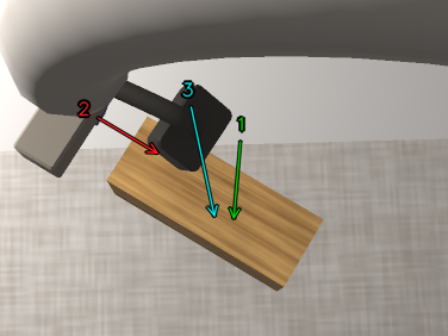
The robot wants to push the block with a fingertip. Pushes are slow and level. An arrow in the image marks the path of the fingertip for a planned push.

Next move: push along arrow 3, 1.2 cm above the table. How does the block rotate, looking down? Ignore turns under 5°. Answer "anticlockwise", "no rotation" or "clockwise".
anticlockwise
